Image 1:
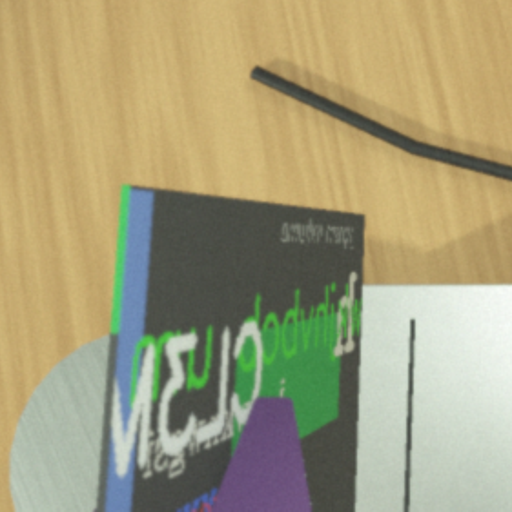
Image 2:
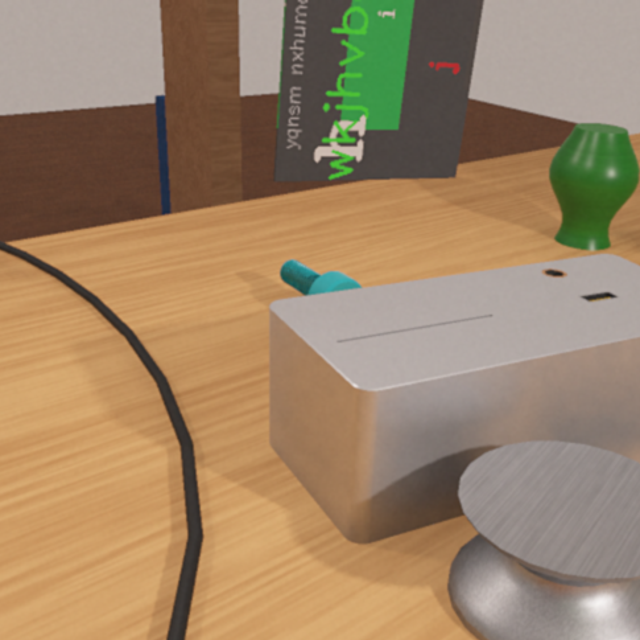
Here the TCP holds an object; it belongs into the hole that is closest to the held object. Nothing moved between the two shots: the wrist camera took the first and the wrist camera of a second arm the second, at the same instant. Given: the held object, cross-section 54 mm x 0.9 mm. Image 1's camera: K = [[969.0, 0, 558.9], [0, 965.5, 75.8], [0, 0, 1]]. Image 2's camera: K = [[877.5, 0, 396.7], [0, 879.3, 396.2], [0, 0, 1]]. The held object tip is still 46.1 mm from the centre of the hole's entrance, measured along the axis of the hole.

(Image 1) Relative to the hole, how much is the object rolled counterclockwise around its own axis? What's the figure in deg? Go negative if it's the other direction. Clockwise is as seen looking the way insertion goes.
0.0

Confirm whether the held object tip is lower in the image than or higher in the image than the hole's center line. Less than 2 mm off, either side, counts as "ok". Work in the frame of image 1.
Higher

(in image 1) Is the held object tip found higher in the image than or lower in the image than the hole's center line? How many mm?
20.0 mm higher

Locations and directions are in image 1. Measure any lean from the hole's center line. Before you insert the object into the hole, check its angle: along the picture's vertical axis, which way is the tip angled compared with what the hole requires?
Up

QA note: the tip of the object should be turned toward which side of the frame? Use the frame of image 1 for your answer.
Left

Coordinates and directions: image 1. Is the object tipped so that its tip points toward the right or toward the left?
Its tip points toward the right.
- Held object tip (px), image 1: [358, 366]
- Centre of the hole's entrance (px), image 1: [408, 445]
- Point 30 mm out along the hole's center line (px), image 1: [379, 469]
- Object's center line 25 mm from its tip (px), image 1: [313, 385]
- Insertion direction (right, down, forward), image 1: [0.03, 0.22, 0.97]
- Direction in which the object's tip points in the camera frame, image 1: [0.07, 0.17, 0.98]
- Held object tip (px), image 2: [369, 179]
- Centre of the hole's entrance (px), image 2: [418, 327]
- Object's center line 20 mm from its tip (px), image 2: [378, 100]
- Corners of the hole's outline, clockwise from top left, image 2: [339, 340], [488, 314], [490, 316], [341, 342]
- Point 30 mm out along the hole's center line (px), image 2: [426, 230]
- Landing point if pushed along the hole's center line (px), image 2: [361, 339]
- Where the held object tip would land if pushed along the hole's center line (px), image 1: [406, 351]
